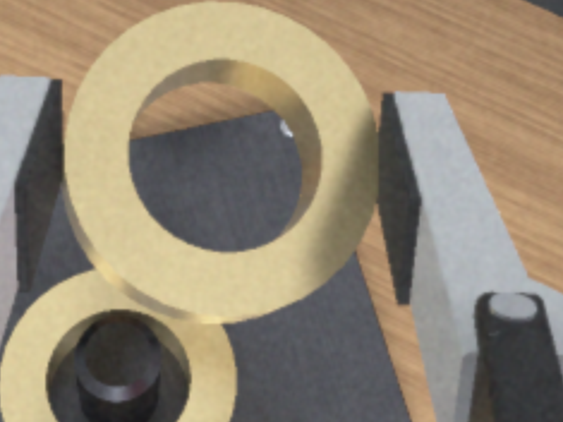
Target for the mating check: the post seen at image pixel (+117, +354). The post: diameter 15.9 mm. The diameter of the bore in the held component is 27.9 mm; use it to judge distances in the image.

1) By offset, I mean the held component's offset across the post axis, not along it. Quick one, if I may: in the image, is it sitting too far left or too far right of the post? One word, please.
right
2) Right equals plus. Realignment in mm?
-13.5 mm
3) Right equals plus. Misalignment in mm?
13.5 mm
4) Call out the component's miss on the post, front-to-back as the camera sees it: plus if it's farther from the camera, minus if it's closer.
+14.8 mm
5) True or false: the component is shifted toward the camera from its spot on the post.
False
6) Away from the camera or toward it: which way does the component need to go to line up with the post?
toward
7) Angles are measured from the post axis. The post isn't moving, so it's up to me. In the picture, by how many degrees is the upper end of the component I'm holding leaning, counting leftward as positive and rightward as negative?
-6°
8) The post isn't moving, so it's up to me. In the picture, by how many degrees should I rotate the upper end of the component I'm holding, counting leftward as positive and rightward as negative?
6°
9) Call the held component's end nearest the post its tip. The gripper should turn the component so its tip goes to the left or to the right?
So the tip goes to the right.
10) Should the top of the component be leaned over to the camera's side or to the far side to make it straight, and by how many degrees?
To the far side, 13 degrees.
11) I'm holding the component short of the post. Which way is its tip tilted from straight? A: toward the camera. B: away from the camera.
B
